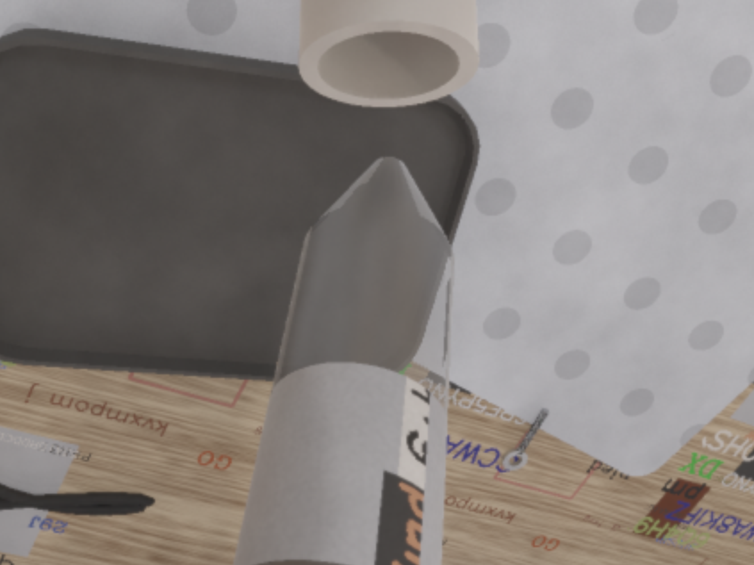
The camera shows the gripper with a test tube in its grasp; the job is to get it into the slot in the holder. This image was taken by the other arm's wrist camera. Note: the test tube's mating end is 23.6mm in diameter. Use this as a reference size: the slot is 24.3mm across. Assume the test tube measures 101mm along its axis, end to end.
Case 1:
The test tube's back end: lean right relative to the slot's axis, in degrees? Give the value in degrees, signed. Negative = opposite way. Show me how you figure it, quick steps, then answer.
Tip at [389, 169]
50 mm back along its center line: [357, 416]
If it were straight, that would be at [393, 470]
The difference has a component of 32.8 px left
At about 6.99 px/mm, that's 32.8 / 6.99 = 4.7 mm
Its back end leans asin(4.7 / 50) = 5° that way, so its tip points right
=> -5
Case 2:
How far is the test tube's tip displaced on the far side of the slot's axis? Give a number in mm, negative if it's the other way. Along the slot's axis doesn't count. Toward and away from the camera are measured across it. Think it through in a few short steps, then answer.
Tip at [389, 169], slot at [388, 67]
Gap along the axis ≈ 16.0 mm
Pushed straight in, it lands at [388, 86]
Its miss has a component of 18.9 px to the far side
Scale that way ≈ 2.67 px/mm
Offset = 18.9 / 2.67 = 7.1 mm
=> 7.1
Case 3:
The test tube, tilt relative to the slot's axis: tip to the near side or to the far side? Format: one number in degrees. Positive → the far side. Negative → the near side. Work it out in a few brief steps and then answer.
If it were straight, the test tube would be seen about 68° from end-on
It's seen about 41° from end-on
Its back end leans 68 - 41 = 27° to the near side, so its tip points to the far side
=> 27
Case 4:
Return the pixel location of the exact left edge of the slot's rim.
[317, 70]
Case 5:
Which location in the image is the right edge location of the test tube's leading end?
[406, 170]
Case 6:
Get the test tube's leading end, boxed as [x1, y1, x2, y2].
[372, 156, 406, 182]
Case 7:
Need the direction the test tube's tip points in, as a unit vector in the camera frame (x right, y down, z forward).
[0.16, -0.68, 0.71]
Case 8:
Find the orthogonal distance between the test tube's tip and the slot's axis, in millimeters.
7.1 mm
